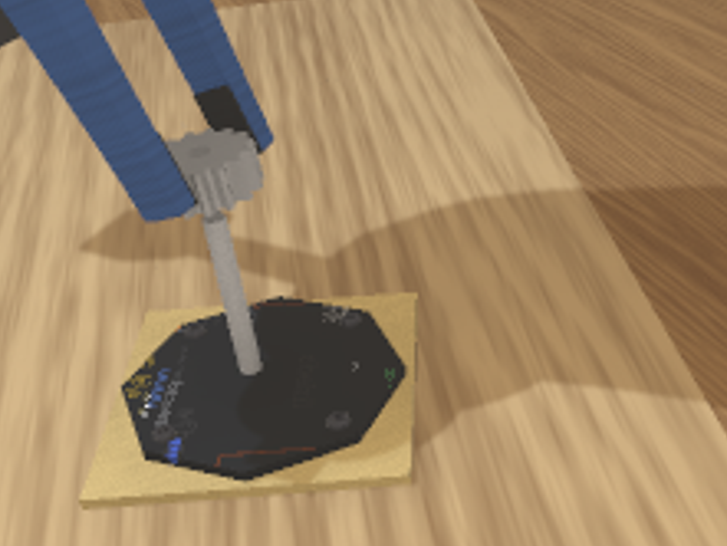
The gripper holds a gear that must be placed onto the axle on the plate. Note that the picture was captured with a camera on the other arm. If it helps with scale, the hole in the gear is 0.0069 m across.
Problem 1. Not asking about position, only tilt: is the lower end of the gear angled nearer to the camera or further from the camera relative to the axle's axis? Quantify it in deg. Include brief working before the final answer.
If it were straight, the gear would be seen about 63° from end-on
It's seen about 65° from end-on
Its rear end leans 65 - 63 = 2° further from the camera, so its lower end points nearer to the camera
=> 2° nearer

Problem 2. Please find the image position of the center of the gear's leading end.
(210, 191)

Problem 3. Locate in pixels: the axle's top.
(213, 217)

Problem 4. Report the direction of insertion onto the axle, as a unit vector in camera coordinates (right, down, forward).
[0.05, 0.80, 0.60]

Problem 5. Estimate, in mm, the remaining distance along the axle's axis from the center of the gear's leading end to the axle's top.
8.5 mm

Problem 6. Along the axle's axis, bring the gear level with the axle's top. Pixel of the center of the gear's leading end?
(217, 217)

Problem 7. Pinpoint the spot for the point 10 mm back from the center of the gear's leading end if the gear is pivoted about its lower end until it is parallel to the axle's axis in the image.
(202, 158)
